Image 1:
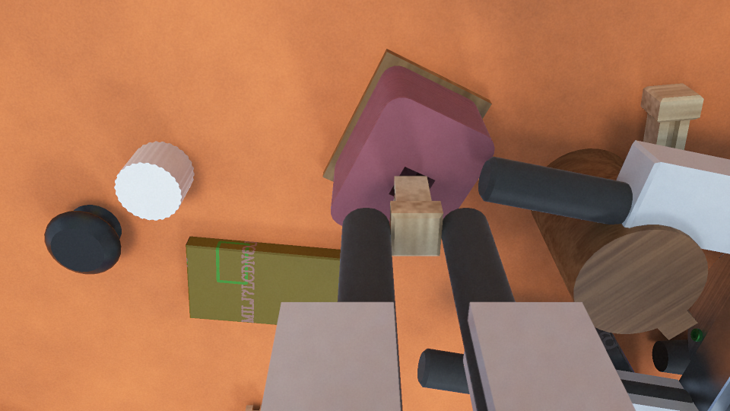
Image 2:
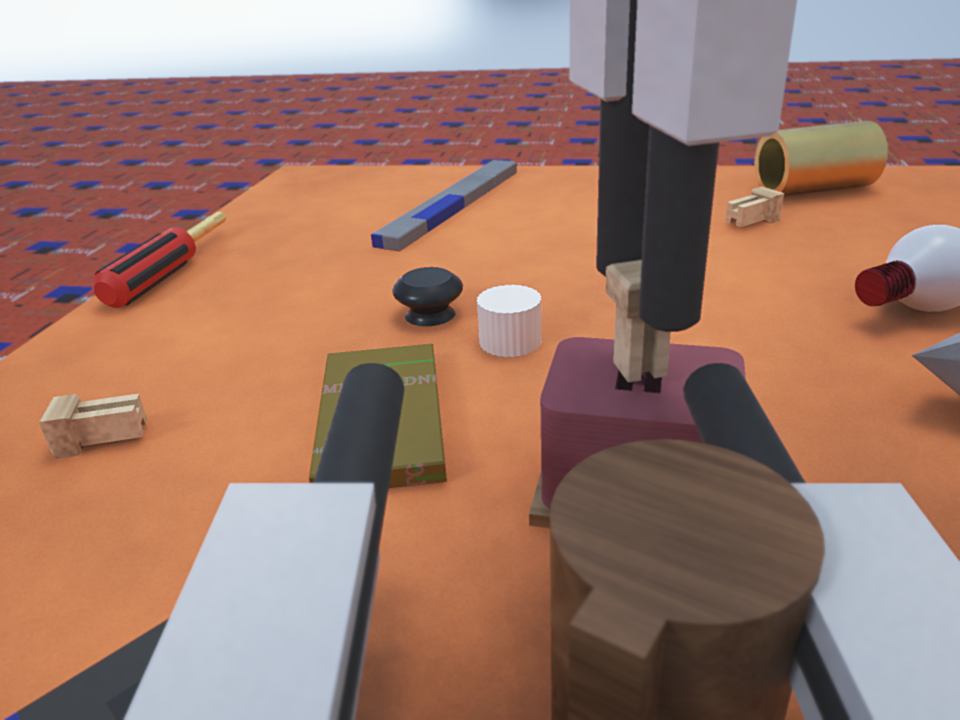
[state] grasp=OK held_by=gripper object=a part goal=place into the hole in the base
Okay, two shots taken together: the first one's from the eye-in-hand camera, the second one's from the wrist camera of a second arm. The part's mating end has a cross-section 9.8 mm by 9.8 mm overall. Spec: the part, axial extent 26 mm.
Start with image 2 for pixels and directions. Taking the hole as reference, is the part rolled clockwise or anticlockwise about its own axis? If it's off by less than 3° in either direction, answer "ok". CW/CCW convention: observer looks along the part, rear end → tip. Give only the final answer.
anticlockwise
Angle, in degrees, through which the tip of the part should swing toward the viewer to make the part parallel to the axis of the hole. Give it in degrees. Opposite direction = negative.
0.0
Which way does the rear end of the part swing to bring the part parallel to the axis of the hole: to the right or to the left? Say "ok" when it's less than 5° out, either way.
ok
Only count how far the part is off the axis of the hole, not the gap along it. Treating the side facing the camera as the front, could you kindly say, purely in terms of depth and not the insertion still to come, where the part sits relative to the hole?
Behind it
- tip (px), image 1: [409, 190]
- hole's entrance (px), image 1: [411, 187]
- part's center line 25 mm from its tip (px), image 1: [416, 235]
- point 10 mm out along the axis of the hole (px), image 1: [414, 203]
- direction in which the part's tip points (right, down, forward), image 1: [0.00, -0.50, 0.86]
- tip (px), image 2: [639, 368]
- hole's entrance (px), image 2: [639, 379]
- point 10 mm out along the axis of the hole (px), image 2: [641, 344]
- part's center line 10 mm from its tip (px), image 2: [642, 332]
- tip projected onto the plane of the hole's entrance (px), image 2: [639, 378]
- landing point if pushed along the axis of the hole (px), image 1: [409, 186]
